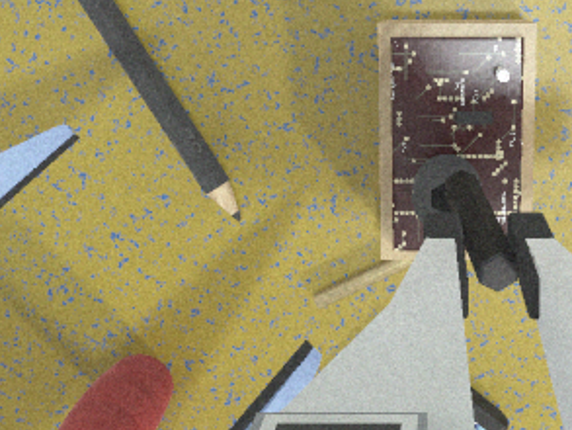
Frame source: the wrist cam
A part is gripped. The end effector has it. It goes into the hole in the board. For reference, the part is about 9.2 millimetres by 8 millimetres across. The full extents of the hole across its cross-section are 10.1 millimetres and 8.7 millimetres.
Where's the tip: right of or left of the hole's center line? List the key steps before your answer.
Tip at [460, 184], hole at [447, 199]
Gap along the axis ≈ 8.9 mm
Pushed straight in, it lands at [459, 175]
Its miss has a component of 13.4 px right
Scale that way ≈ 3.66 px/mm
Offset = 13.4 / 3.66 = 3.7 mm
=> Right

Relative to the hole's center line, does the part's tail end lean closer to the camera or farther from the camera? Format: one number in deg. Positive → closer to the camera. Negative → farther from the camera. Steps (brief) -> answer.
If it were straight, the part would be seen about 16° from end-on
It's seen about 27° from end-on
Its tail end leans 27 - 16 = 11° farther from the camera, so its tip points closer to the camera
=> -11

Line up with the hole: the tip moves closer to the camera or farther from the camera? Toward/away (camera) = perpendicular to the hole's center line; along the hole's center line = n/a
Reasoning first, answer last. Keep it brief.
Tip at [460, 184], hole at [447, 199]
Gap along the axis ≈ 8.9 mm
Pushed straight in, it lands at [459, 175]
Its miss has a component of 22.0 px closer to the camera
Scale that way ≈ 3.54 px/mm
Offset = 22.0 / 3.54 = 6.2 mm
=> Farther
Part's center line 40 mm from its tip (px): [496, 266]
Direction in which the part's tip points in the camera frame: [-0.15, -0.31, 0.94]
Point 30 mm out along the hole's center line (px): [450, 237]
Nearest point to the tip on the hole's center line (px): [448, 209]
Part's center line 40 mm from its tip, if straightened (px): [467, 238]
